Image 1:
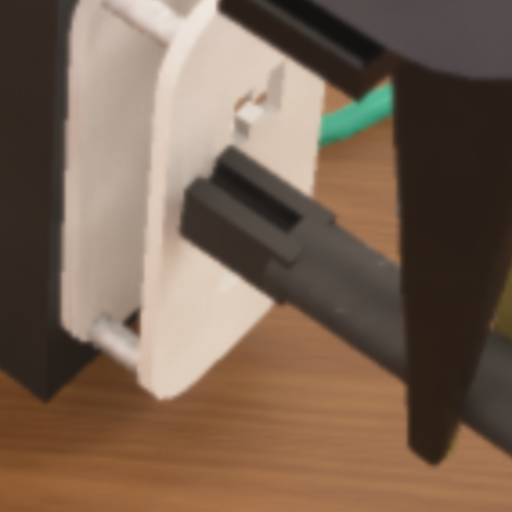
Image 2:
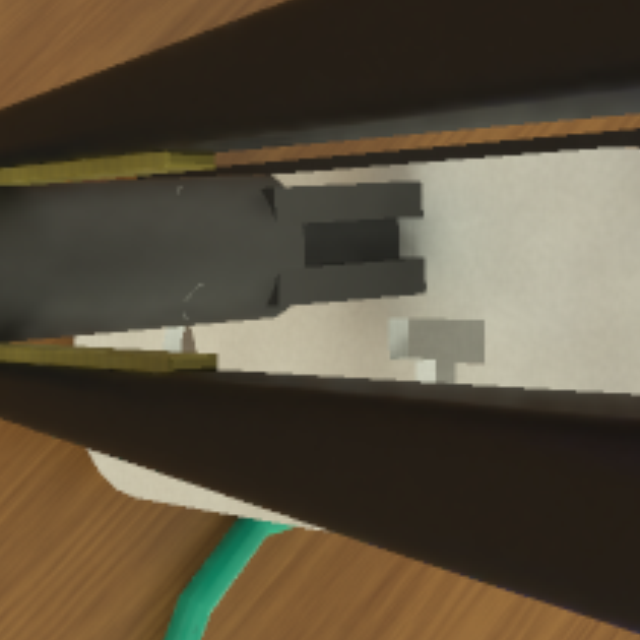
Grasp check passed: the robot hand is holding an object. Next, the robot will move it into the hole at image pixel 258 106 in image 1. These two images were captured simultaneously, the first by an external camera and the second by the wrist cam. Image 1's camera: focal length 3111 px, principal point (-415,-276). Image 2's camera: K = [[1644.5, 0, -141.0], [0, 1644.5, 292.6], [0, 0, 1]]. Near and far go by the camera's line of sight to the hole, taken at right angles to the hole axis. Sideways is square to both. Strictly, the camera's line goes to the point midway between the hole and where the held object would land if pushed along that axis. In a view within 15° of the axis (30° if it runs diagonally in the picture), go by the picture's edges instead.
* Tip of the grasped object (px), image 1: (203,188)
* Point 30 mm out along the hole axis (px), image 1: (434,223)
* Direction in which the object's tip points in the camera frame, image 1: [-0.71, -0.48, 0.51]
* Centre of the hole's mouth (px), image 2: (435,378)
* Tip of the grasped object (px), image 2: (384,238)
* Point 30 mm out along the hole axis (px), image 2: (192,395)
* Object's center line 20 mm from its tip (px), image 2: (220,249)
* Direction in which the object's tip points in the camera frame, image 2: [0.90, -0.07, 0.44]
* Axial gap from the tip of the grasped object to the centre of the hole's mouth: 1 mm
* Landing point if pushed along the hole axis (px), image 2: (394,238)
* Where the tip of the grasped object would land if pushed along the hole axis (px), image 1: (196,183)
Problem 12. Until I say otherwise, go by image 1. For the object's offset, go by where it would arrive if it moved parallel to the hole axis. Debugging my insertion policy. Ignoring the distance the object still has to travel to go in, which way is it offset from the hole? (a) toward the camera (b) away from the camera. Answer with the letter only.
a
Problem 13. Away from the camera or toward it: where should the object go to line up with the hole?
Away from it
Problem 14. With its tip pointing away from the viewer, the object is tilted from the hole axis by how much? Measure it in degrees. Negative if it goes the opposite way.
-4
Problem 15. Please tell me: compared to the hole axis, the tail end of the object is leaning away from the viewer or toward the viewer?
Away
